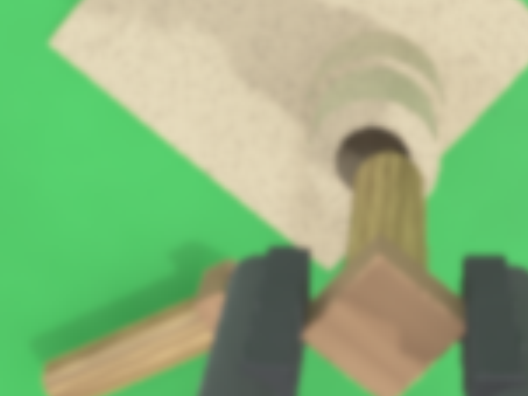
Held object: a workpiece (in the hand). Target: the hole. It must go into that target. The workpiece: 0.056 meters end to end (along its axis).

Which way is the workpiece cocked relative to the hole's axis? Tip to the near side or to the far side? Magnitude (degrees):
0°
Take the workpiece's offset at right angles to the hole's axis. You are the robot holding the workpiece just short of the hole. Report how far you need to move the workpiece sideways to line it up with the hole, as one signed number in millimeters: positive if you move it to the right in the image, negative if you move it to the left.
-3 mm
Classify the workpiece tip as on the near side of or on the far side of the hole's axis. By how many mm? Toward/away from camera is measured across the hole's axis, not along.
far side, 1 mm
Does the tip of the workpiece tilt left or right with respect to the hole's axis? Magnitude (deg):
0°
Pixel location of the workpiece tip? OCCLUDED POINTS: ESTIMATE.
(389, 183)
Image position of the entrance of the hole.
(373, 162)
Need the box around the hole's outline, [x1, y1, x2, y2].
[334, 125, 411, 197]
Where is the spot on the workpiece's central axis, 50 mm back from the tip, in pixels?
(384, 313)
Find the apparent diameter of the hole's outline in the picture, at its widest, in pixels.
77 px
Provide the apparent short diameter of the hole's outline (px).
71 px
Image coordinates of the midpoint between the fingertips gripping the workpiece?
(385, 285)
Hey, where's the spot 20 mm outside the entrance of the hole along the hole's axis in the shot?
(370, 204)
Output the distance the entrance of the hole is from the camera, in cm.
22.8 cm
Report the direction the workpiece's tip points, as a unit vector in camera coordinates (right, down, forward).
[0.12, -0.27, 0.96]
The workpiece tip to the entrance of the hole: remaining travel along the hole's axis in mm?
7 mm
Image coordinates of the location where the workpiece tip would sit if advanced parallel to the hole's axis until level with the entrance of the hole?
(389, 168)
